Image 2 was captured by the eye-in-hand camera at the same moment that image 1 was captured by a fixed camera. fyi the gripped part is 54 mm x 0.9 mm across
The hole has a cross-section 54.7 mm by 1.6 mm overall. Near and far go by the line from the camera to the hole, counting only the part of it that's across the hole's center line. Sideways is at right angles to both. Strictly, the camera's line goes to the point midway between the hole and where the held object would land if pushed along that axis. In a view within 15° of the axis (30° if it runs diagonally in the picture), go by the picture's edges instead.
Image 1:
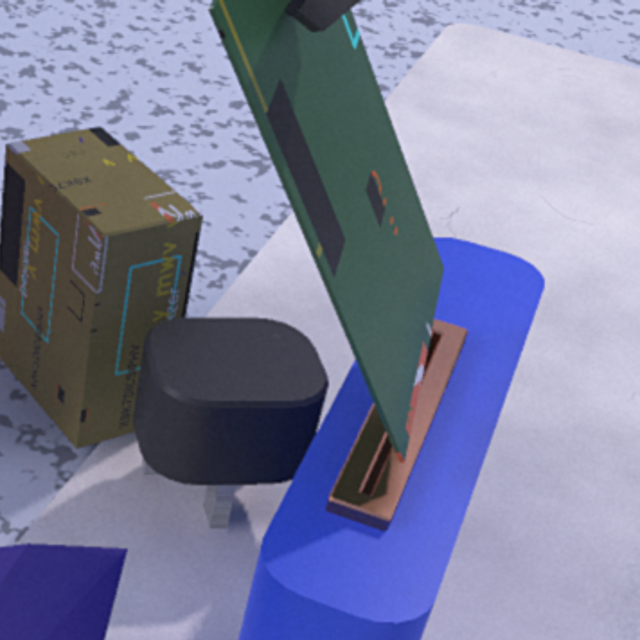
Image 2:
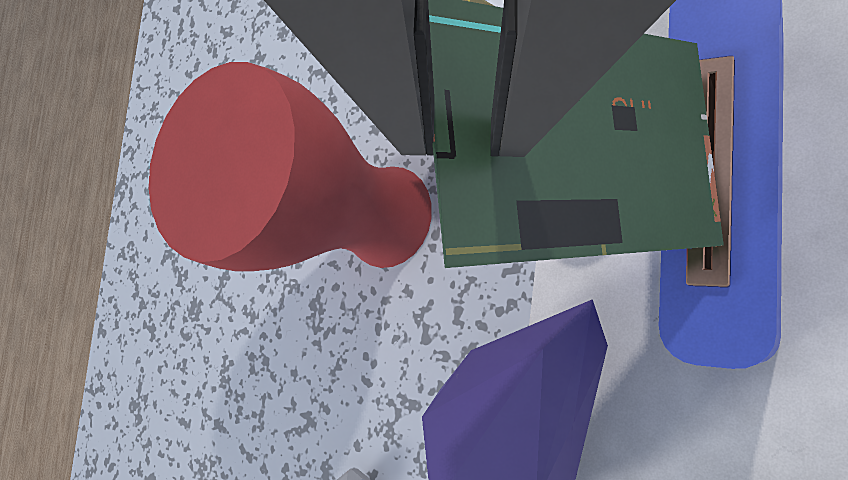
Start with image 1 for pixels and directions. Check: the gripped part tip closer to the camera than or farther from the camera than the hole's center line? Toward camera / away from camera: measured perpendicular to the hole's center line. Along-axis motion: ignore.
farther
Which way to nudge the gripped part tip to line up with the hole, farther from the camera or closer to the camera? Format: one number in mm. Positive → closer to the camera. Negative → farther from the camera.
4.8
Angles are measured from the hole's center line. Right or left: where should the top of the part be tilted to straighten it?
right
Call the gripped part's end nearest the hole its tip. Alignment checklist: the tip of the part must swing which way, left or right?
left
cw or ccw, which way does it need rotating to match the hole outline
cw
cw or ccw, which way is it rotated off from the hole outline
ccw
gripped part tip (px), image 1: (423, 359)
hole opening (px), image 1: (404, 405)
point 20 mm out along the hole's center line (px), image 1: (432, 314)
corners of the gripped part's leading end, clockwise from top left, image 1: (439, 274), (443, 273), (406, 457), (400, 458)
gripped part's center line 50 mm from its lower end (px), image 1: (333, 125)
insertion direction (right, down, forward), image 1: [-0.09, 0.78, 0.63]
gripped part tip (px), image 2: (709, 143)
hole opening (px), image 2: (709, 168)
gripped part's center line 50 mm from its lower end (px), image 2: (569, 136)
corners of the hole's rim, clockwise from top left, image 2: (709, 75), (715, 74), (710, 265), (704, 265)
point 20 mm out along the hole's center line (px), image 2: (700, 148)
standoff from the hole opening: 7.5 mm
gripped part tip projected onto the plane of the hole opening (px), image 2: (712, 151)
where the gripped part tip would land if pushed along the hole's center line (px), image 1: (413, 392)
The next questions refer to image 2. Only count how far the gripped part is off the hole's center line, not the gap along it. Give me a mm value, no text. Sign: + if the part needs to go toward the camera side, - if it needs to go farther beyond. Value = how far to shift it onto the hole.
4.3
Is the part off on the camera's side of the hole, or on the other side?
the other side
